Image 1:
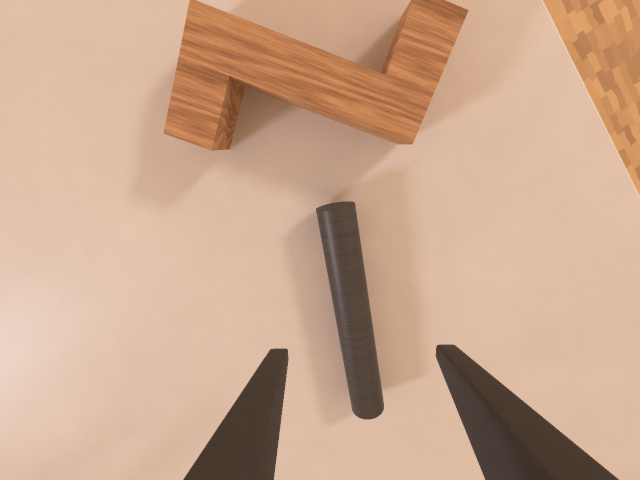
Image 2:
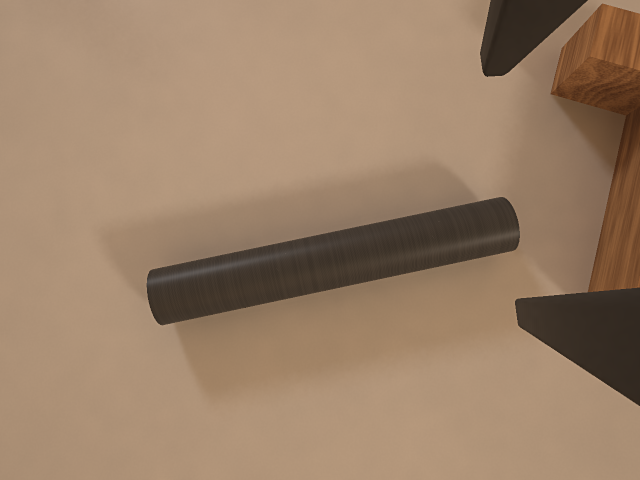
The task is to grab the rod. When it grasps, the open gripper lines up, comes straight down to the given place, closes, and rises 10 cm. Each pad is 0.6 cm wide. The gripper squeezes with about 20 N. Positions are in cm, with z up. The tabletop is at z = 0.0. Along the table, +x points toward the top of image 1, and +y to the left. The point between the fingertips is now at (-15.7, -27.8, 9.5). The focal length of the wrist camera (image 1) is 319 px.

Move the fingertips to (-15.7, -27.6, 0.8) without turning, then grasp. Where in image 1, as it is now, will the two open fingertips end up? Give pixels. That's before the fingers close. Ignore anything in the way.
(300, 260) and (382, 258)

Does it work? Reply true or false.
true
